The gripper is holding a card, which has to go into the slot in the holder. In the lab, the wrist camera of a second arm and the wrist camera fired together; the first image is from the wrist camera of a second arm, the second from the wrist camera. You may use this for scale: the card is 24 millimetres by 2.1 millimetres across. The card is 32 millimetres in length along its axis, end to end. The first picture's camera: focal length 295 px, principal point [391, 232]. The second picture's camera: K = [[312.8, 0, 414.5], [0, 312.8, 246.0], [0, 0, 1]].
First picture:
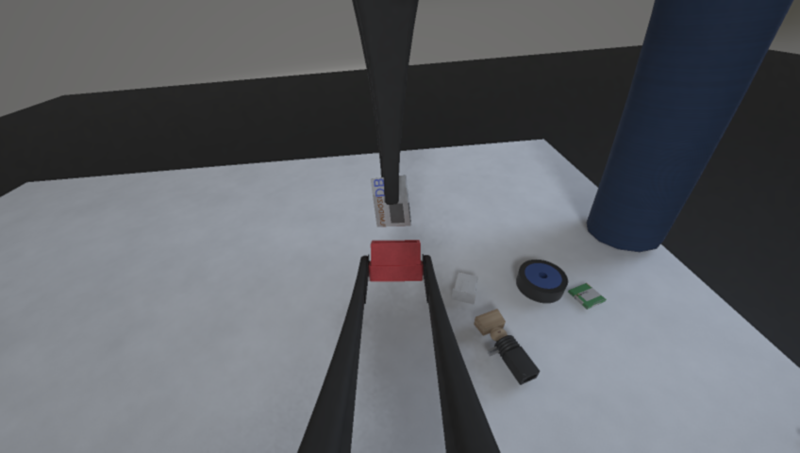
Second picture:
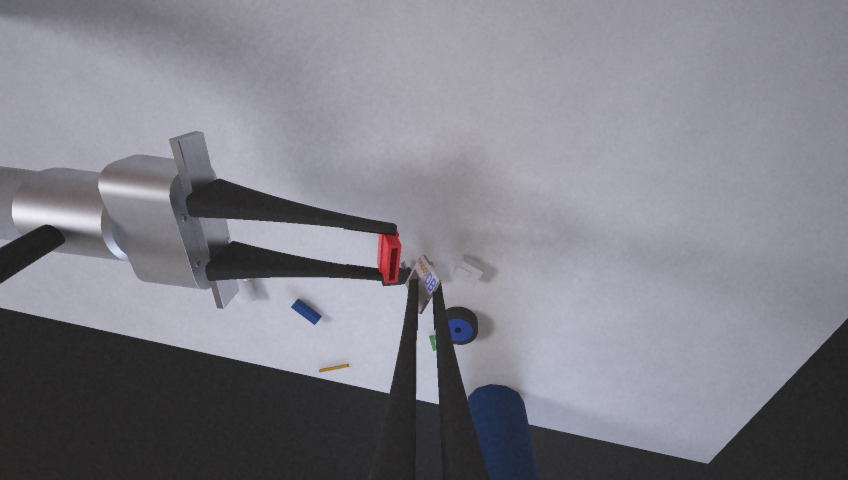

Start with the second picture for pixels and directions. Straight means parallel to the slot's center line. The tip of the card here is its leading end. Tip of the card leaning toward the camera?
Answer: No
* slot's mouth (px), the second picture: [393, 264]

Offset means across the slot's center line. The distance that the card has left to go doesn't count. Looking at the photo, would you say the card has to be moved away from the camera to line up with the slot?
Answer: No

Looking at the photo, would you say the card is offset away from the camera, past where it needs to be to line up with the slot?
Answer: Yes
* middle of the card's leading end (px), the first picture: [393, 226]
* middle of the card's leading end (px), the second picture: [414, 268]
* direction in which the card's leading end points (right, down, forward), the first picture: [0.12, 0.97, 0.23]
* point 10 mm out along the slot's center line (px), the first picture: [395, 225]

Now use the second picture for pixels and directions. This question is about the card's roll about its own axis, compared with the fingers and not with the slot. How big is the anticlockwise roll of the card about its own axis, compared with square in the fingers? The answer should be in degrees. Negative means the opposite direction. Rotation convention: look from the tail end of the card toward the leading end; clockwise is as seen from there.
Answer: -30
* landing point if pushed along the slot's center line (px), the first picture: [394, 236]
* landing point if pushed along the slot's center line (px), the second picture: [411, 262]

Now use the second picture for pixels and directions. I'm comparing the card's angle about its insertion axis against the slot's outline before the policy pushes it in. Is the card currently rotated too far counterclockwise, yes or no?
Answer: No.

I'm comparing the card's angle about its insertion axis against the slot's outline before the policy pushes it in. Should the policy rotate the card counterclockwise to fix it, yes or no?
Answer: Yes.

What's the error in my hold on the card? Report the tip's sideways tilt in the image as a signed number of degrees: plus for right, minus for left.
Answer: -2°
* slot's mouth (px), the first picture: [395, 241]

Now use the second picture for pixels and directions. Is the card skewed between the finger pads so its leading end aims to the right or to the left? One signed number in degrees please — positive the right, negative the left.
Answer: -17
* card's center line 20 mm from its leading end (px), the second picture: [423, 285]

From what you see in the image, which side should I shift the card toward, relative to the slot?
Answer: The left
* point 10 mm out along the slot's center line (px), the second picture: [396, 274]
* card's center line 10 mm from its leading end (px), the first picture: [392, 211]

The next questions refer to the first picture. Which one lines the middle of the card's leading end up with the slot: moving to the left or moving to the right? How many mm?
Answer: right, 0.9 mm

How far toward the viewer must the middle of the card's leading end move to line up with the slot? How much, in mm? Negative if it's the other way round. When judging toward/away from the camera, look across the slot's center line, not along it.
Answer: 12.5

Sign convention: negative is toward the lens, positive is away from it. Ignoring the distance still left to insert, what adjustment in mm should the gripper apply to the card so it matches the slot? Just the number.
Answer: -12.5
